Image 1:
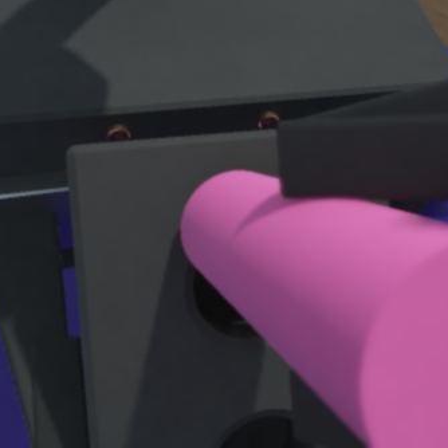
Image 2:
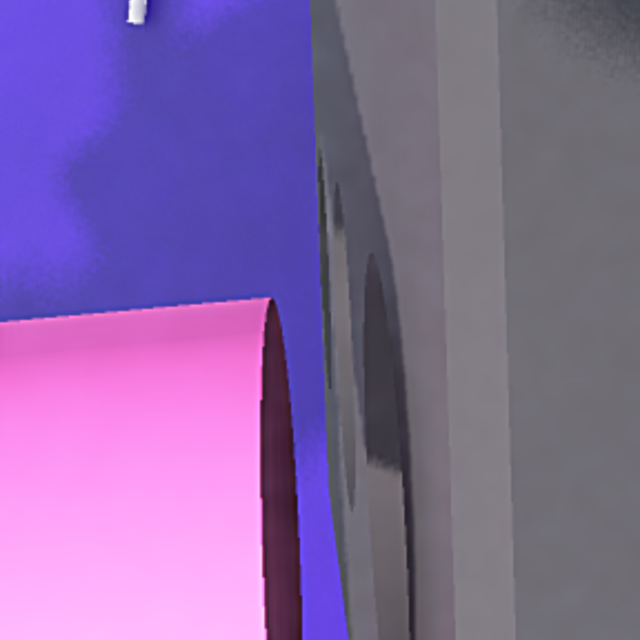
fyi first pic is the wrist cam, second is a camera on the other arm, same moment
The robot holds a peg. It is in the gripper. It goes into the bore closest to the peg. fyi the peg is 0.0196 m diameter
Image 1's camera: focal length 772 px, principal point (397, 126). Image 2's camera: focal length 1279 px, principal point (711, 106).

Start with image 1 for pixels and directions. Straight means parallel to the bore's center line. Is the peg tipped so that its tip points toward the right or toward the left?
Its tip points toward the left.

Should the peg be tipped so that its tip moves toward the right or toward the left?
Its tip should move toward the right.

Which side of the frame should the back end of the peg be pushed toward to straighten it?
Left

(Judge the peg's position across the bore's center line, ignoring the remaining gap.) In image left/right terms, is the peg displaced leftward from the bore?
Yes

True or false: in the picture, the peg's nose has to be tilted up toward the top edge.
False

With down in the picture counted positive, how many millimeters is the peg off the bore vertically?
-11 mm

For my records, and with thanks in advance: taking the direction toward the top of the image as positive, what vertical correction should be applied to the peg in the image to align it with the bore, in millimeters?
-11 mm

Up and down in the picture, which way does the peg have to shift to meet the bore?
Down
